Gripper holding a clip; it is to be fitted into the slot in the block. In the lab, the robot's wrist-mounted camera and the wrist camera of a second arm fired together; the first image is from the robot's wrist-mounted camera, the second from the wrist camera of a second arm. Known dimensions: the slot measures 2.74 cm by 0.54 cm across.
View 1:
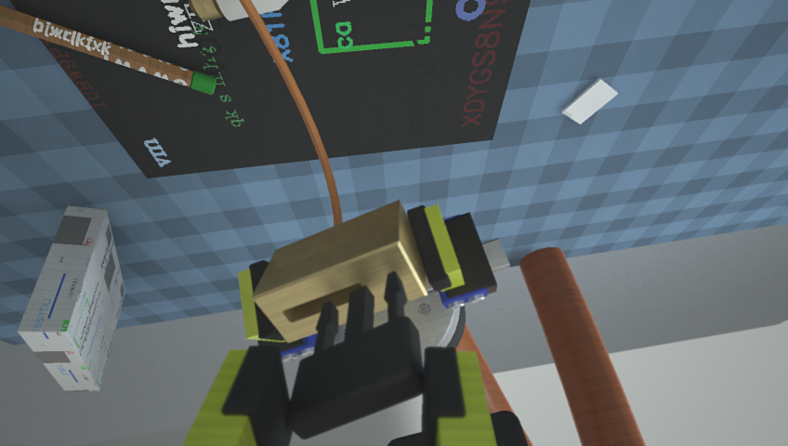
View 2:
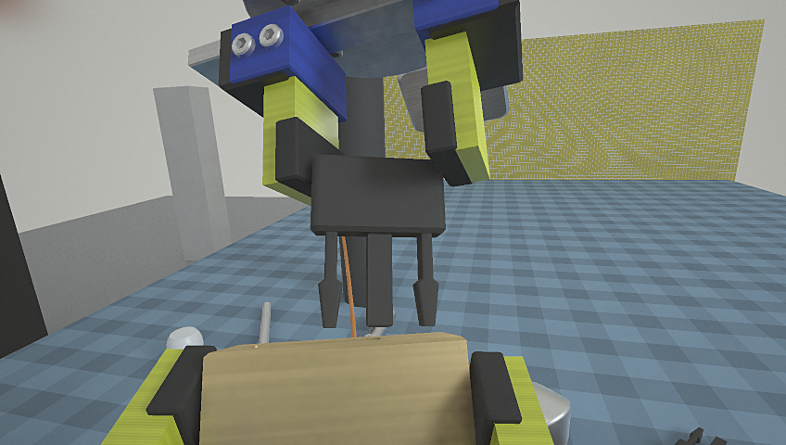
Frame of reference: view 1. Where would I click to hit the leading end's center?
[362, 293]
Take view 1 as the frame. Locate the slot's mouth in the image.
[324, 303]
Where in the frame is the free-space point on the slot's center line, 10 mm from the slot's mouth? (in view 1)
[318, 326]
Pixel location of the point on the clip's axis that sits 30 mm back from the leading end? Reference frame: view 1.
[355, 376]
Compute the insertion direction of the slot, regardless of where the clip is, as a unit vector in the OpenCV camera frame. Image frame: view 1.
[0.01, -0.48, 0.88]
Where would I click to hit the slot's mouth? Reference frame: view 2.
[316, 342]
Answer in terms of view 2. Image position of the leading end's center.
[379, 326]
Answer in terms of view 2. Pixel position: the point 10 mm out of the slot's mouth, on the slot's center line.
[316, 295]
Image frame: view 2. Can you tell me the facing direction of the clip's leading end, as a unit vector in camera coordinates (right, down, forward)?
[0.01, 0.97, -0.23]
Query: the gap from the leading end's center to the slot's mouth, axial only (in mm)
2.4 mm
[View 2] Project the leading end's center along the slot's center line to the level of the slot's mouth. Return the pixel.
[379, 338]
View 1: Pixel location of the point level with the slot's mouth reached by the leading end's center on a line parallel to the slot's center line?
[363, 288]
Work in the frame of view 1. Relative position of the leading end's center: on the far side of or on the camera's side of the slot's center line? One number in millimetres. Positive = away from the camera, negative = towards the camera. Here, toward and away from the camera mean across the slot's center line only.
-8.4
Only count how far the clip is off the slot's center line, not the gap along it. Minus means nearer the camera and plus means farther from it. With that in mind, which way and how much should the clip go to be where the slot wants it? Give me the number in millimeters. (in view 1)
+8.4 mm
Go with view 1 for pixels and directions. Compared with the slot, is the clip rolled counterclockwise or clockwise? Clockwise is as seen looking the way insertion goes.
Counterclockwise
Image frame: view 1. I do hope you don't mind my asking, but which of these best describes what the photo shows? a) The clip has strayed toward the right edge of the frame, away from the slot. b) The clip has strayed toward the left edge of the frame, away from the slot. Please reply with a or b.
a
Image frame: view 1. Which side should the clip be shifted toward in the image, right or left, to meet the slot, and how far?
Left, 10.6 mm
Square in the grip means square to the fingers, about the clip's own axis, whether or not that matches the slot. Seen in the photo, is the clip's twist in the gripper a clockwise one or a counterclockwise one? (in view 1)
It's a counterclockwise twist.
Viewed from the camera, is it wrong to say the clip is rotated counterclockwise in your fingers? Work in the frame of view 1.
No
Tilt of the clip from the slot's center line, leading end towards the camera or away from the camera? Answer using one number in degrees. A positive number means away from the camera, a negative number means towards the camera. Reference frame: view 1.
2
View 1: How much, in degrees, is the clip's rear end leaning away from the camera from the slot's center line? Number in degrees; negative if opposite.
-2
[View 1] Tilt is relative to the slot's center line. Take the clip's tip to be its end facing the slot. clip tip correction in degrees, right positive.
2
